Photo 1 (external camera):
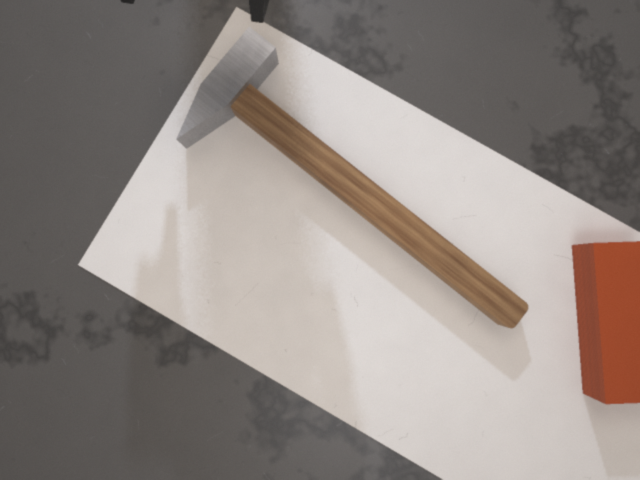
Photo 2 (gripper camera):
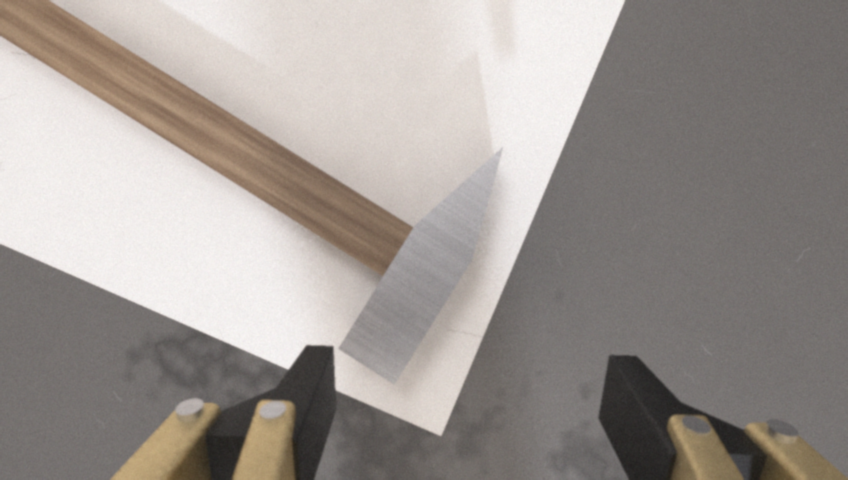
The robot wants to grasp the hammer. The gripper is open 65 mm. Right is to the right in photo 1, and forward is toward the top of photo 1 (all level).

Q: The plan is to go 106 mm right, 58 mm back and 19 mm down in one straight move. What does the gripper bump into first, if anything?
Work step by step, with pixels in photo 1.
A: Path of the gripper's tip: (196, 1) to (382, 116)
Height above the table: 64 mm to 45 mm
Nothing is in the way.
Answer: Nothing
